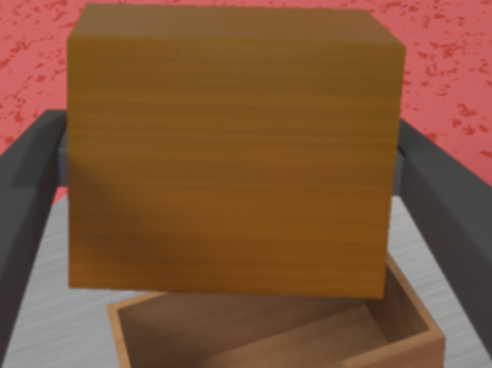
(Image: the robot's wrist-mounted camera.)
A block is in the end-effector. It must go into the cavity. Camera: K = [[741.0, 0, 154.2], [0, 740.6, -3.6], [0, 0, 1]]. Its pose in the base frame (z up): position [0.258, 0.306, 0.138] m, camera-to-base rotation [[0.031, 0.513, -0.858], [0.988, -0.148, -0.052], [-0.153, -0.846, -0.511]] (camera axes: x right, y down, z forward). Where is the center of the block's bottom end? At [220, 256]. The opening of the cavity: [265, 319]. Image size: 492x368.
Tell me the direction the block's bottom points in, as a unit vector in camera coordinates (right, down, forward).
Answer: [-0.02, 0.98, 0.22]
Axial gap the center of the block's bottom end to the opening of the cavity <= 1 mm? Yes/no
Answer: No
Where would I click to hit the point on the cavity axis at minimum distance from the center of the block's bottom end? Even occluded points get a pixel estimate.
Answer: [259, 266]
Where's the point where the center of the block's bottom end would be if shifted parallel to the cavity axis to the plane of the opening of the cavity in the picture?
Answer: [229, 308]
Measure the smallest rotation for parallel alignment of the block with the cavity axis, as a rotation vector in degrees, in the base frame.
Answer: [10, 18, 0]
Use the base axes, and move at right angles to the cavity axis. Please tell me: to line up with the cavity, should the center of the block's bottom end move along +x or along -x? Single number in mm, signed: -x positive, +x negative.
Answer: -3
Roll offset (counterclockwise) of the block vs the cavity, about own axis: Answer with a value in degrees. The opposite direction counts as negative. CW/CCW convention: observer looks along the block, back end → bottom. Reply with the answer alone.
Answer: -15
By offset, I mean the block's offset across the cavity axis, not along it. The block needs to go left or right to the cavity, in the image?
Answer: Right
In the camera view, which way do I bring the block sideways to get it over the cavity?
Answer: To the right
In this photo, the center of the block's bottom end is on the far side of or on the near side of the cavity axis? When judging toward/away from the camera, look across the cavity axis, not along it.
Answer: Far side
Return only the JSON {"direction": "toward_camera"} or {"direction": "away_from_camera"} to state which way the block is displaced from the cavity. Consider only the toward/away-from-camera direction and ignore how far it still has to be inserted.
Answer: {"direction": "away_from_camera"}
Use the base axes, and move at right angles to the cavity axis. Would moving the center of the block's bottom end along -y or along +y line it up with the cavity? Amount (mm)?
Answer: +y, 6 mm
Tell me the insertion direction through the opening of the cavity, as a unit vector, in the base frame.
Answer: [0.00, 0.00, -1.00]
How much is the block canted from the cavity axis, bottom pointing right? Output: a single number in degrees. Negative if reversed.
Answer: -10
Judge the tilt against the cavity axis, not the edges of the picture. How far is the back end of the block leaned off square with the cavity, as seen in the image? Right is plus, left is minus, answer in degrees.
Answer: 10°
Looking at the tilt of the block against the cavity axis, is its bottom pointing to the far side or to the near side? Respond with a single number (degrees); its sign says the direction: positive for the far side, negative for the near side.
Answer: -19
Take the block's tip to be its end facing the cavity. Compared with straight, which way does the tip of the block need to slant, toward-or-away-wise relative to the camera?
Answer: Away from the camera
